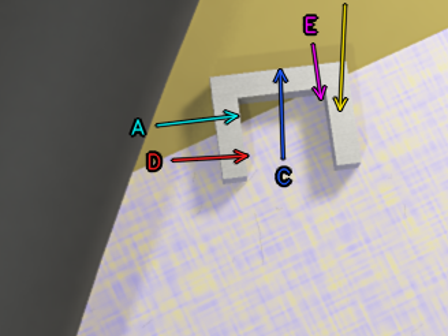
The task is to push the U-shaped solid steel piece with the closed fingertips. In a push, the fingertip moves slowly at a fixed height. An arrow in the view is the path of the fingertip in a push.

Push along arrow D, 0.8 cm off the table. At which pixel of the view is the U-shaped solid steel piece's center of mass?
(282, 111)

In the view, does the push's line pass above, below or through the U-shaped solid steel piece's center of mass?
Below it

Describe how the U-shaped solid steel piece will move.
It slides, and turns counterclockwise by about 15° (seen from above).
